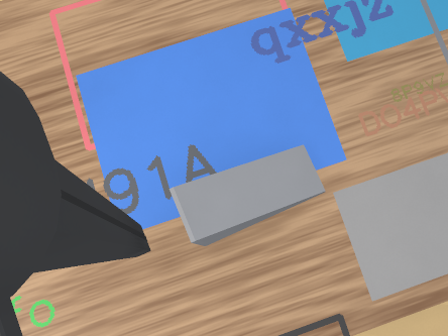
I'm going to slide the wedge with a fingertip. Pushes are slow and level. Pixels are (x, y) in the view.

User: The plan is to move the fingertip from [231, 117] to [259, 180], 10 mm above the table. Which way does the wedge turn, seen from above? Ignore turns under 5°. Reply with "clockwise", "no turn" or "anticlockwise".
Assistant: clockwise

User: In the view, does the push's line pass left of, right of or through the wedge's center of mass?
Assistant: Right of it

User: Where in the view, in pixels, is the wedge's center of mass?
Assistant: [236, 199]
